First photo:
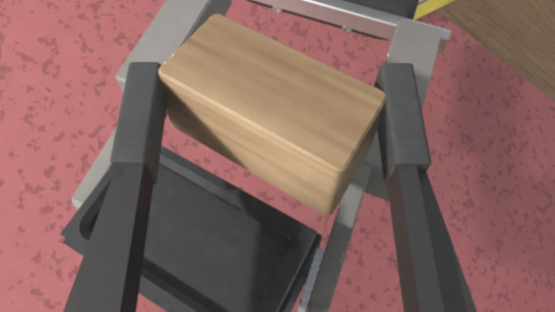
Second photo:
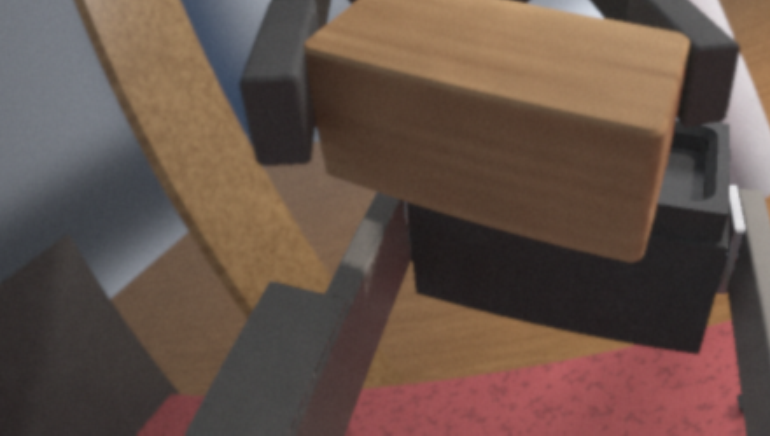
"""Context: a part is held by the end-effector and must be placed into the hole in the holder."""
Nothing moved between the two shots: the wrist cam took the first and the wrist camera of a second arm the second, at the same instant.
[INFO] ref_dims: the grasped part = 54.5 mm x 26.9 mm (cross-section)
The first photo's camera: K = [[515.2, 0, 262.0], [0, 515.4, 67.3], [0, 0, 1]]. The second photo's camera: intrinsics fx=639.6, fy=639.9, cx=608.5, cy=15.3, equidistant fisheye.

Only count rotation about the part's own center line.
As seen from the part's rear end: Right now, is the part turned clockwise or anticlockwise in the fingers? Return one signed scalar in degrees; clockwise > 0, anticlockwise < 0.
32
